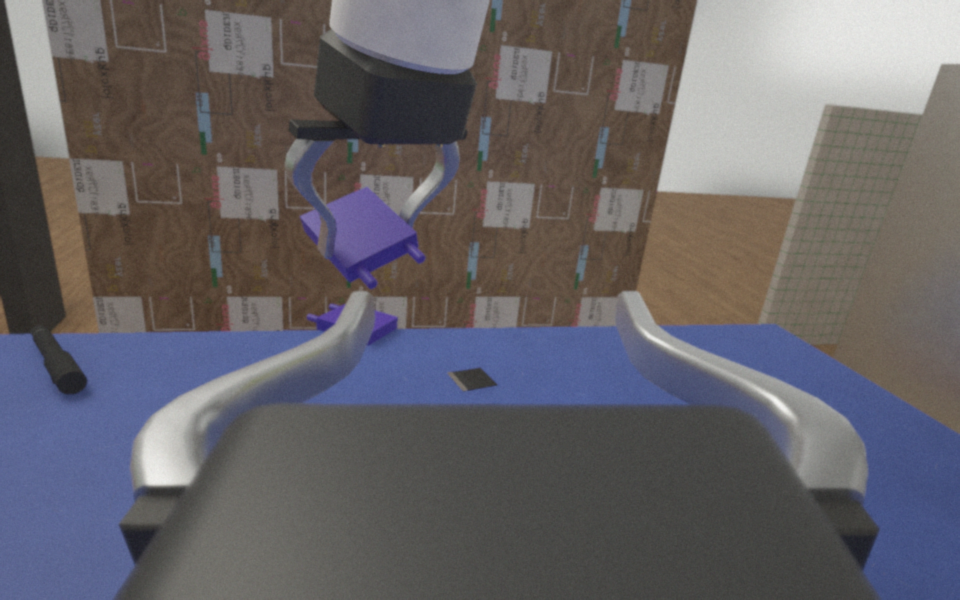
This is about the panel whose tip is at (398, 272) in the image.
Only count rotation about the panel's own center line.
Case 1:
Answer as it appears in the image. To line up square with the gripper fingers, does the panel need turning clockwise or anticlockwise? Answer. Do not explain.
clockwise
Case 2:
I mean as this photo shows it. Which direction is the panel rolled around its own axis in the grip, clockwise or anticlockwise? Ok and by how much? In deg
anticlockwise, 22 deg
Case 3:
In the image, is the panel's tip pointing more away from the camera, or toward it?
toward
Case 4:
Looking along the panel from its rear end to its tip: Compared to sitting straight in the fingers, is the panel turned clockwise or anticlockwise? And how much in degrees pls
clockwise, 22 deg
